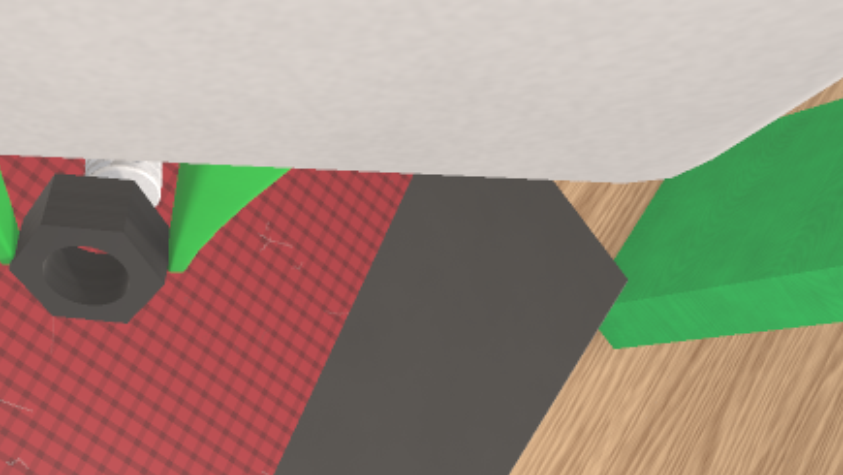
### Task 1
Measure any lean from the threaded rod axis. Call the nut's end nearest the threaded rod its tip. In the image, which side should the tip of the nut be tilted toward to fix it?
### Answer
Left
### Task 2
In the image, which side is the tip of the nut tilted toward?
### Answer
Right
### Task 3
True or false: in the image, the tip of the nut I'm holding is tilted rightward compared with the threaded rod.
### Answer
True
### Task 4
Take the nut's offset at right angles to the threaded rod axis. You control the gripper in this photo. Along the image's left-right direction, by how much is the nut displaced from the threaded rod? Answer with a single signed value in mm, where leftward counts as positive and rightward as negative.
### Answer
+4.3 mm
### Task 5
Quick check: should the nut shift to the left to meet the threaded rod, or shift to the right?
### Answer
It should shift to the right.
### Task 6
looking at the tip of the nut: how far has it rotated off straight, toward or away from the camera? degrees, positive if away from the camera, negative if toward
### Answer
+4°
